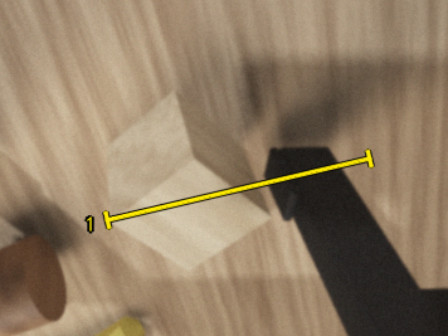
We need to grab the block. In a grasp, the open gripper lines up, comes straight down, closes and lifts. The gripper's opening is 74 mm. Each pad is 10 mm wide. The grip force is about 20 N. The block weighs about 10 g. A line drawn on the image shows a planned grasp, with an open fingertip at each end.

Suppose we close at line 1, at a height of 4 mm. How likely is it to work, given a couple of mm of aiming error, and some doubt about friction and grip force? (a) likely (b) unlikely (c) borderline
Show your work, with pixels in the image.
Open fingertips: (107, 220) and (369, 158)
Way in: clear.
The fingers overlap it by 22 mm from their tips.
They meet a corner or a slope.
That's too steep for friction to hold.
Answer: b
